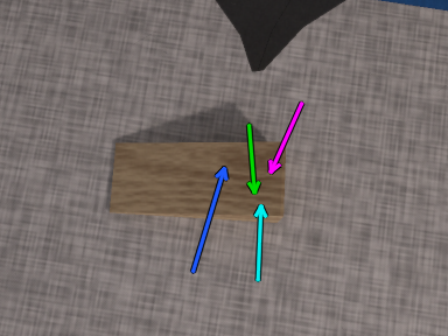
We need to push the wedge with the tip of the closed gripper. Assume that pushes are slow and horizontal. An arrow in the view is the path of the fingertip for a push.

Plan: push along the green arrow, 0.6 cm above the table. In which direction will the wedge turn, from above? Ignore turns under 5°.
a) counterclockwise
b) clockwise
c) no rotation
b
